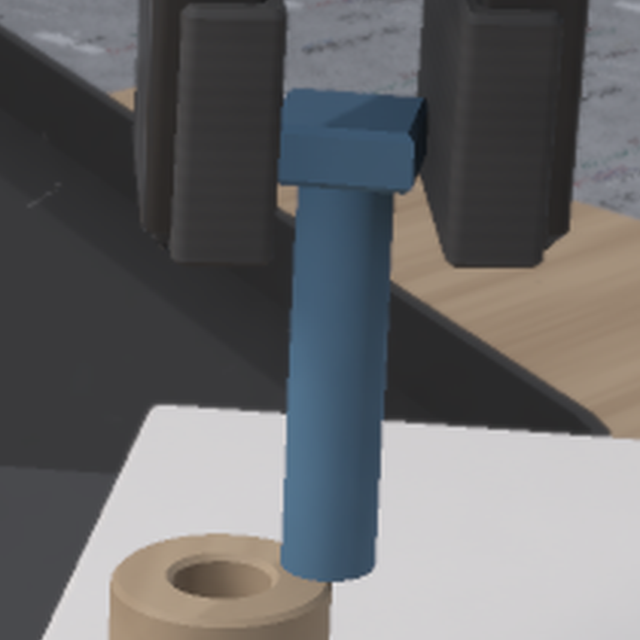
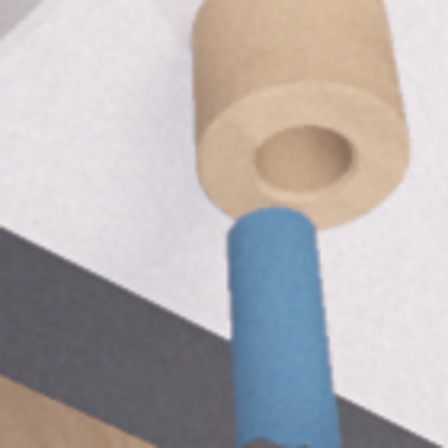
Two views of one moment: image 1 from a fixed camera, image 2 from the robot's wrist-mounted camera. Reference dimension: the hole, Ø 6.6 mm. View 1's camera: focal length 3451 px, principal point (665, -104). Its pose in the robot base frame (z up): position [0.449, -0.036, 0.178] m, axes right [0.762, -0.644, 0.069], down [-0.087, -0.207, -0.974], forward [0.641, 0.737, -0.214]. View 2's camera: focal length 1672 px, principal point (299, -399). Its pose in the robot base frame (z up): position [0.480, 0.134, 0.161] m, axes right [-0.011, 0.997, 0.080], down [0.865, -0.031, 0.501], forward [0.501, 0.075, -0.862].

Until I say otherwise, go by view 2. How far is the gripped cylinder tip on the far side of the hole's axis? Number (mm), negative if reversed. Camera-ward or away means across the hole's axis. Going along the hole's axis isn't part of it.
+7
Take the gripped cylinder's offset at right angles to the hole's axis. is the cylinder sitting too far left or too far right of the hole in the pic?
too far left
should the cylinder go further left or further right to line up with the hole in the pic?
further right
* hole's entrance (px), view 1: (222, 575)
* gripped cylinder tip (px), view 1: (328, 562)
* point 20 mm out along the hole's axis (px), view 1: (235, 288)
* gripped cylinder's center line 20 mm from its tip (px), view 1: (341, 278)
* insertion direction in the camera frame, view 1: [-0.07, 0.97, 0.21]
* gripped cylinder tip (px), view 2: (271, 238)
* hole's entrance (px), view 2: (304, 164)
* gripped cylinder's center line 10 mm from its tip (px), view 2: (282, 368)
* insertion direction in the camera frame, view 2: [-0.08, -0.50, 0.86]
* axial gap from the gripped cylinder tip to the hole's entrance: 0 mm
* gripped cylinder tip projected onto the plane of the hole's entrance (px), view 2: (271, 236)
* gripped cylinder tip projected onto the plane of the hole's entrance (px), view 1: (328, 564)
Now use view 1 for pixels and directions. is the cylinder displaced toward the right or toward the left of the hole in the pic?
toward the right
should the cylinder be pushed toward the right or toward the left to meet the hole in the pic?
toward the left
